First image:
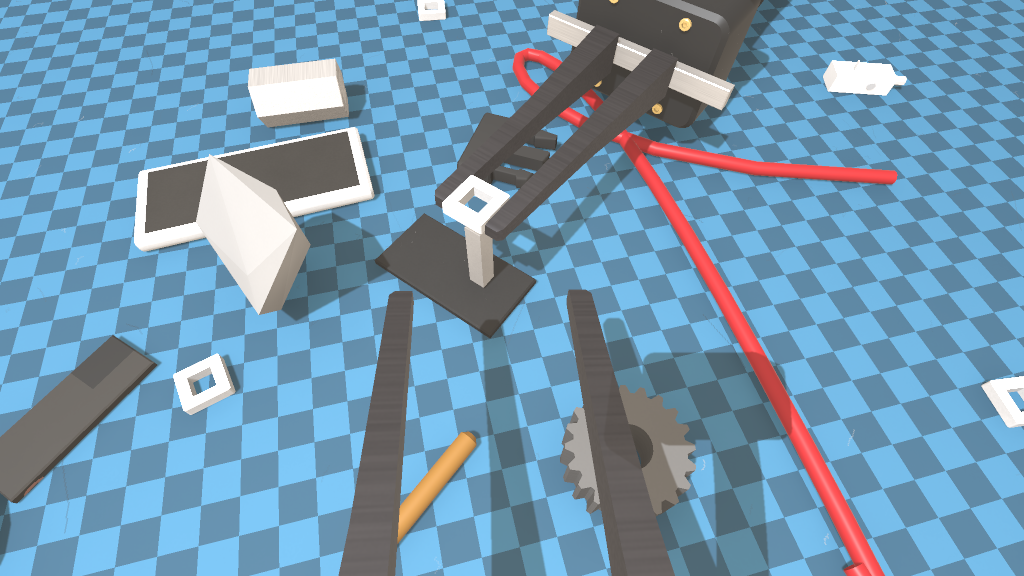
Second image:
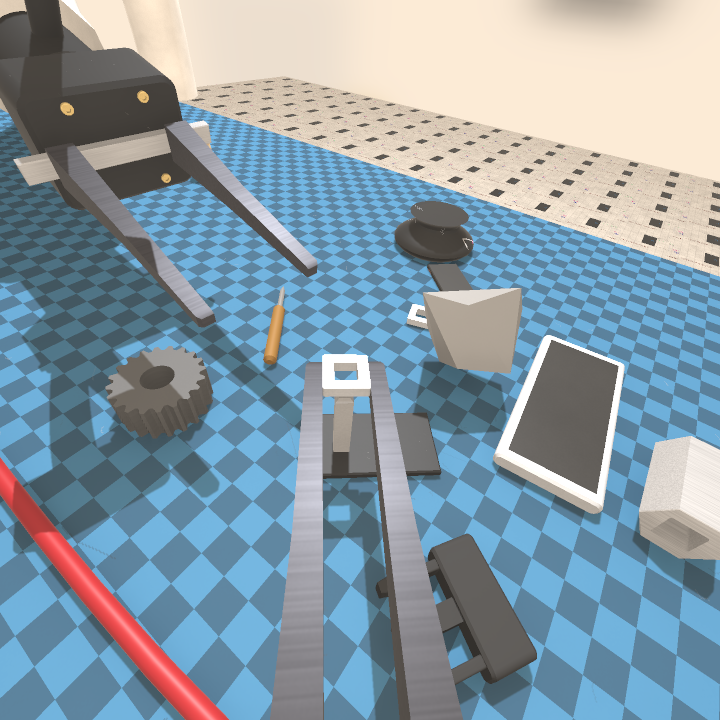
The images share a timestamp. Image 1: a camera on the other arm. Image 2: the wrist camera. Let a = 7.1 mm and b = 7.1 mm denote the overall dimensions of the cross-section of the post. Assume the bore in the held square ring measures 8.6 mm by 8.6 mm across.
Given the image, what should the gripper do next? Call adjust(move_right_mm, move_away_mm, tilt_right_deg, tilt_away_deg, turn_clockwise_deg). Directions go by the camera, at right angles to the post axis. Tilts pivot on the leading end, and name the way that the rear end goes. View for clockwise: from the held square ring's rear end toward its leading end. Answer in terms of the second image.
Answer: adjust(0.0, -0.1, 0, 0, 0)

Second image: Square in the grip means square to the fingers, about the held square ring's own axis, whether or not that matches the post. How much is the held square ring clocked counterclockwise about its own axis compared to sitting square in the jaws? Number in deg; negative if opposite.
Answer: 0
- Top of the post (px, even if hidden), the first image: (477, 223)
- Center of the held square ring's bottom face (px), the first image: (476, 208)
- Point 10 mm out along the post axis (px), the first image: (476, 204)
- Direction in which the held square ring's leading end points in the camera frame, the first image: [-0.01, 0.53, 0.85]
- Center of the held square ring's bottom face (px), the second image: (345, 379)
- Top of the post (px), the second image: (344, 393)
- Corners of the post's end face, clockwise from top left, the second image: (338, 389), (349, 389), (350, 398), (339, 398)
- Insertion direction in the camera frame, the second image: [-0.07, 0.71, 0.70]
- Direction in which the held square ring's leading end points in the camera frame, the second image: [-0.08, 0.71, 0.70]
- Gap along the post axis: 8.1 mm
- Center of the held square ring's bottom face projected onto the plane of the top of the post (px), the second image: (344, 393)
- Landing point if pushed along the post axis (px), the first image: (477, 223)

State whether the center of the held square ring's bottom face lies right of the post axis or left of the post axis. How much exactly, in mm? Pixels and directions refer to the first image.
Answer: Left, 0.1 mm
